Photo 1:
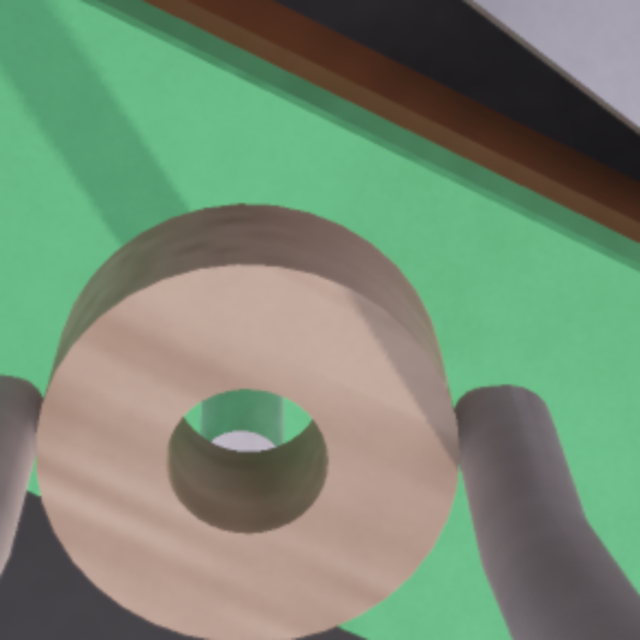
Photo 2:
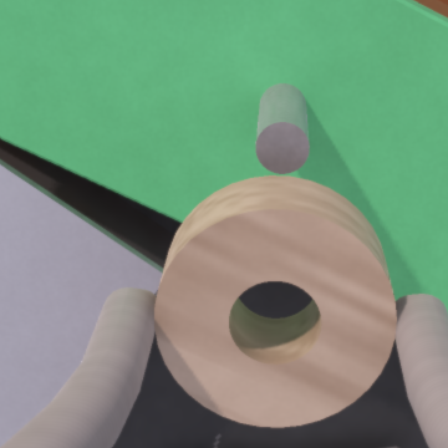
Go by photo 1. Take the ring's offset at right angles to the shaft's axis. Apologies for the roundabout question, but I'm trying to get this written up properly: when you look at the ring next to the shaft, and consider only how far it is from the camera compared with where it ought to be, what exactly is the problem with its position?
It's too close to the camera
